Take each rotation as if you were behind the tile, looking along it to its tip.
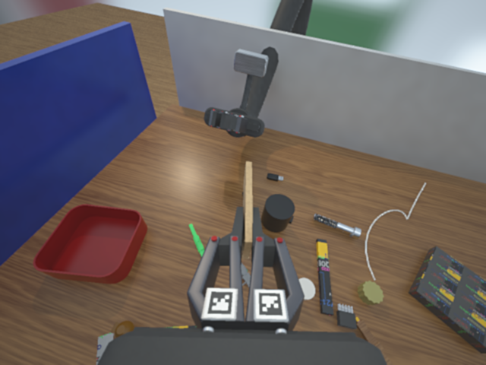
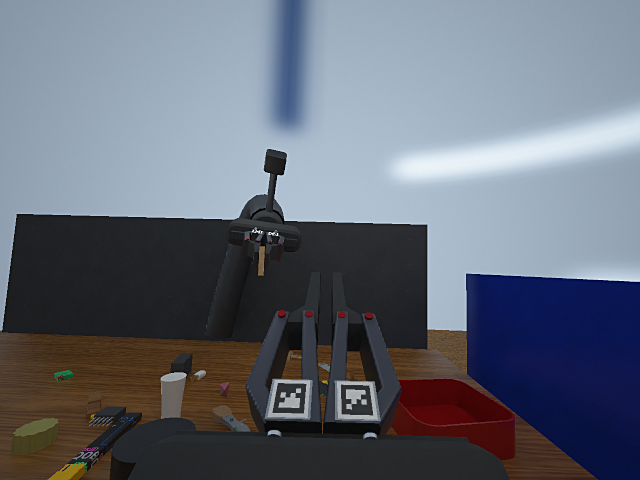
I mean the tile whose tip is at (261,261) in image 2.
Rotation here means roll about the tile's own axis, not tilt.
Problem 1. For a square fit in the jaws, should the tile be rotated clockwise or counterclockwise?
counterclockwise
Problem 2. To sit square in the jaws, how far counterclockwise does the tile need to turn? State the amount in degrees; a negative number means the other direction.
+4.8
